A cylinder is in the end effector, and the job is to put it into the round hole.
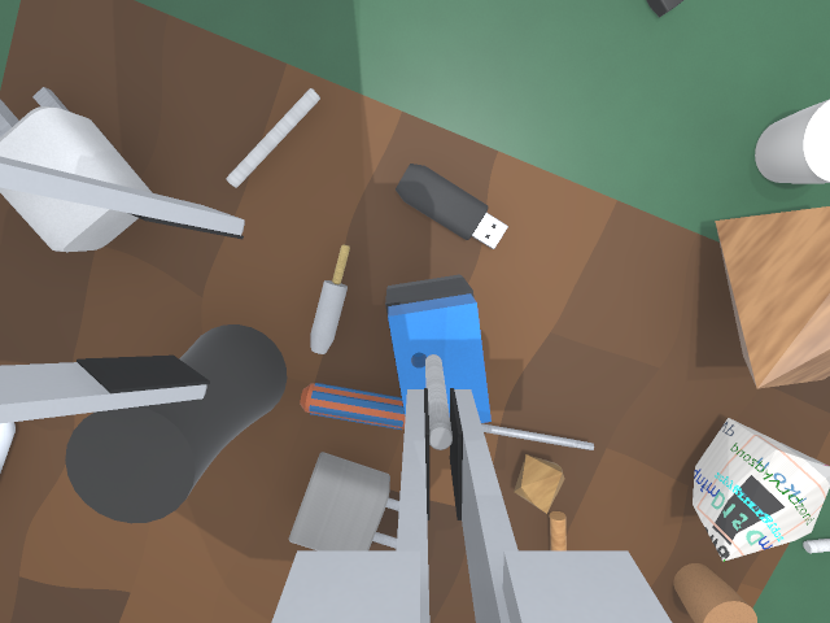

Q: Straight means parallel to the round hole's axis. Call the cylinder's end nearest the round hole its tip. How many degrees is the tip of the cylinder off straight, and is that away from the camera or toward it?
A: 2°, away from the camera

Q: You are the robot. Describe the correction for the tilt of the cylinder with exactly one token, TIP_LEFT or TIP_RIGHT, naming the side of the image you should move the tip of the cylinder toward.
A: TIP_LEFT

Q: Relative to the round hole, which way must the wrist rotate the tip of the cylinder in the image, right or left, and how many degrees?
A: Left, 2 degrees

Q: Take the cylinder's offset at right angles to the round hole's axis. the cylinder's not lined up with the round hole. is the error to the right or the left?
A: to the right

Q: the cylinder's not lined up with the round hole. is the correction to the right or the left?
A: to the left

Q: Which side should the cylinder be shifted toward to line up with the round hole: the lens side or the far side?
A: the far side

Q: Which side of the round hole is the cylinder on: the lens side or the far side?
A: the lens side

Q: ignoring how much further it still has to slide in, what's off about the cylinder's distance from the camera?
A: it's too close
